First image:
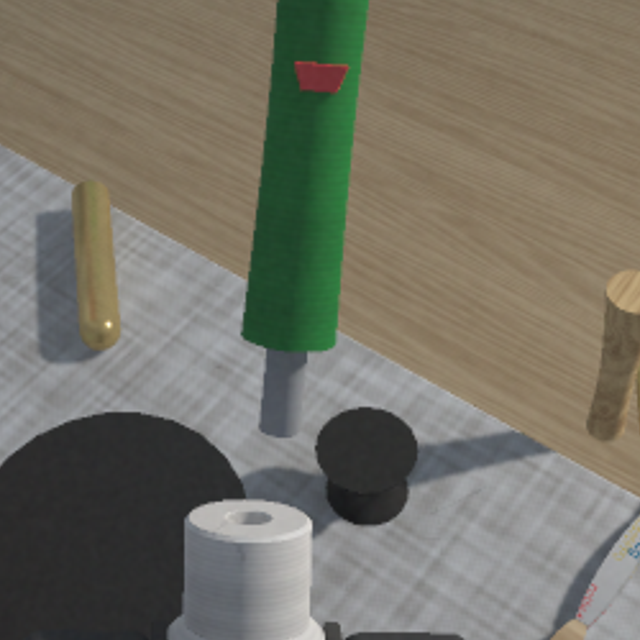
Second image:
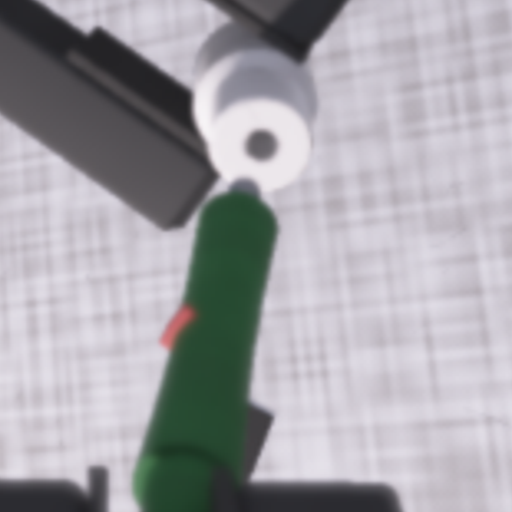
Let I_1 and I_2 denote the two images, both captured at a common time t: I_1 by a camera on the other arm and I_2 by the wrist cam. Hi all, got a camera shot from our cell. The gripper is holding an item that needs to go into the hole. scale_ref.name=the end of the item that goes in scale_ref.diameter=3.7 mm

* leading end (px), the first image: (278, 430)
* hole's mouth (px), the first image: (248, 517)
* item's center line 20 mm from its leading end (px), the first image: (301, 214)
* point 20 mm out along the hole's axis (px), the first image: (252, 302)
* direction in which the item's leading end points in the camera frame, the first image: [-0.08, 0.97, 0.21]
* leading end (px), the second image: (244, 190)
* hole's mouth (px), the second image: (261, 145)
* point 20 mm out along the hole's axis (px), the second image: (272, 227)
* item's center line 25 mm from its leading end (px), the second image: (221, 306)
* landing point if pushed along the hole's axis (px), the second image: (241, 158)
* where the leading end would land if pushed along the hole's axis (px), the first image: (277, 521)

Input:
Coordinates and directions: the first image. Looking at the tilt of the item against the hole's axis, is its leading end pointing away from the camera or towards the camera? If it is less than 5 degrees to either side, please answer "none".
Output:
away

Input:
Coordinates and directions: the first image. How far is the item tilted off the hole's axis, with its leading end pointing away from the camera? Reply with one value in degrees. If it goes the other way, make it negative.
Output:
6.1

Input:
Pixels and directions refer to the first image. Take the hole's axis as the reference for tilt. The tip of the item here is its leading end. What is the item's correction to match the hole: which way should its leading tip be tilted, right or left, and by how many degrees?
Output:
Right, 4.4 degrees

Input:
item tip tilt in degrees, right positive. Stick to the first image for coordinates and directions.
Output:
-4.4

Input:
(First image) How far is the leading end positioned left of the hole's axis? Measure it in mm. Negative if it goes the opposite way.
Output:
-3

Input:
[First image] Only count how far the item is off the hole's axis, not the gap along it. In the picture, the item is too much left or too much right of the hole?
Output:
Too much right

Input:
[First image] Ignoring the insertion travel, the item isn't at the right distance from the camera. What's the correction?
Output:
Move it farther from the camera.

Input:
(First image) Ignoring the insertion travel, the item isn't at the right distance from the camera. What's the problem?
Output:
It's too close to the camera.

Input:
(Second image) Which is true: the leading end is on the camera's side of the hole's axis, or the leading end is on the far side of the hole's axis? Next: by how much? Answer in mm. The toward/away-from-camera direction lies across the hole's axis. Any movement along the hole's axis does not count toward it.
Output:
1 mm to the far side
